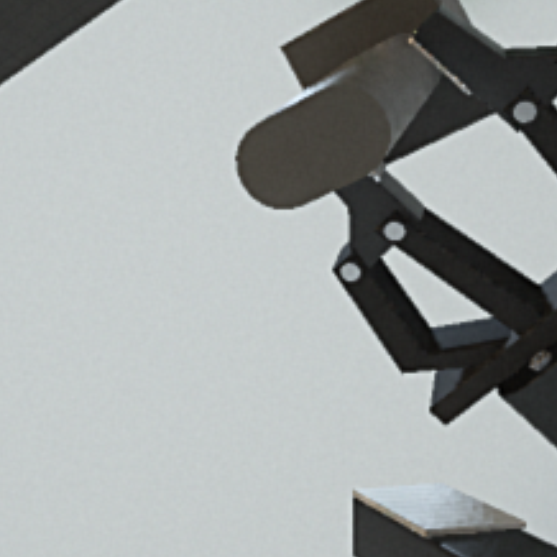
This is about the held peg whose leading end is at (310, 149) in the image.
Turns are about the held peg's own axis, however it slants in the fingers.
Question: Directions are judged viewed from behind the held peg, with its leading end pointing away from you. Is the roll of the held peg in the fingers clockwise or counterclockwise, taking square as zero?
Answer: Counterclockwise
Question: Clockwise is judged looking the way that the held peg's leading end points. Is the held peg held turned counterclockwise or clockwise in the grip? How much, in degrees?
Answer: Counterclockwise, 18.5°
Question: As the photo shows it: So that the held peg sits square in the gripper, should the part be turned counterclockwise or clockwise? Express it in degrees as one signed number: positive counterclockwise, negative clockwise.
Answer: +18.5
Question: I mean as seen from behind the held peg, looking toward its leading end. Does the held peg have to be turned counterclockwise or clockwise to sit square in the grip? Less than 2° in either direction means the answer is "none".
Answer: Clockwise
